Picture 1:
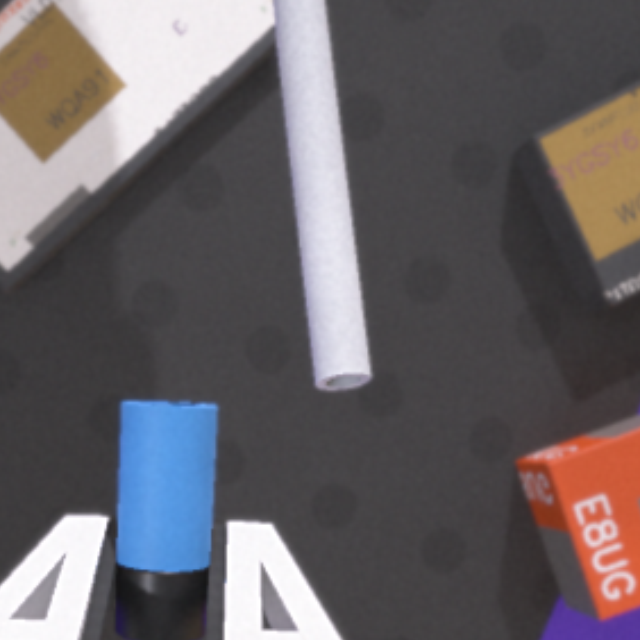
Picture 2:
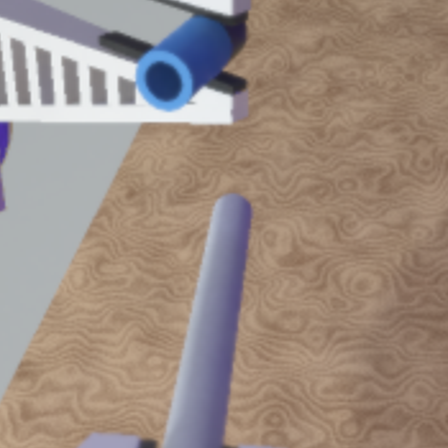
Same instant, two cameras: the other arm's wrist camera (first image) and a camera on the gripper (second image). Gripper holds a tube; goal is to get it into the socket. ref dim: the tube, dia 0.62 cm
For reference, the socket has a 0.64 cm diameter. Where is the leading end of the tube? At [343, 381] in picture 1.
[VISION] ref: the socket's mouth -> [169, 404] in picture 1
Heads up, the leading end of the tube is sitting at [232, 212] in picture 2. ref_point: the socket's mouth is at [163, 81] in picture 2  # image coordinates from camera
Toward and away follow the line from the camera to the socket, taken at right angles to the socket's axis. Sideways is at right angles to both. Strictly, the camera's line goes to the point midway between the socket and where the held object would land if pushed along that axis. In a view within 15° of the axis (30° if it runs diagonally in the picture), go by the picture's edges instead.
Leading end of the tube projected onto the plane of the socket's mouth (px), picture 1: [341, 407]
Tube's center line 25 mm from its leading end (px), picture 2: [222, 275]
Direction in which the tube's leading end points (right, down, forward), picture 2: [0.10, -0.50, 0.86]
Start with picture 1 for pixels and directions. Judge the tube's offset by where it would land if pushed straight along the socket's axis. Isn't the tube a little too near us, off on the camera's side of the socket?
No
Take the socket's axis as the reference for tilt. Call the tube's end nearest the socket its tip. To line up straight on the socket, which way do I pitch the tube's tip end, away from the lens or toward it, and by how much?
Away from the lens, 18°
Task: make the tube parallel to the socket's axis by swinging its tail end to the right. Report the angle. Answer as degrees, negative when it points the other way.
9
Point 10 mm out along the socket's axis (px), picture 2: [135, 106]
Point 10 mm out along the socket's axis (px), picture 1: [173, 303]
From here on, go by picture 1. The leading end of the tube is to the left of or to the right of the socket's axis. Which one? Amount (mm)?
Right, 18.3 mm
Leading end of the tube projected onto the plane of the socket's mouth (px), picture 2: [239, 204]
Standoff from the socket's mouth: 2.9 mm
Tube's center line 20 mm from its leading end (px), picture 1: [323, 216]
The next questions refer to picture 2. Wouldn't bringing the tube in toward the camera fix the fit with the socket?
Yes
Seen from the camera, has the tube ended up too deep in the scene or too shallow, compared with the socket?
Too deep
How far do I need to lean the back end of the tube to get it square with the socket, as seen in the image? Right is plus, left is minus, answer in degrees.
-8°
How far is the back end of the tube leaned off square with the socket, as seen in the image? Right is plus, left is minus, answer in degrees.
8°
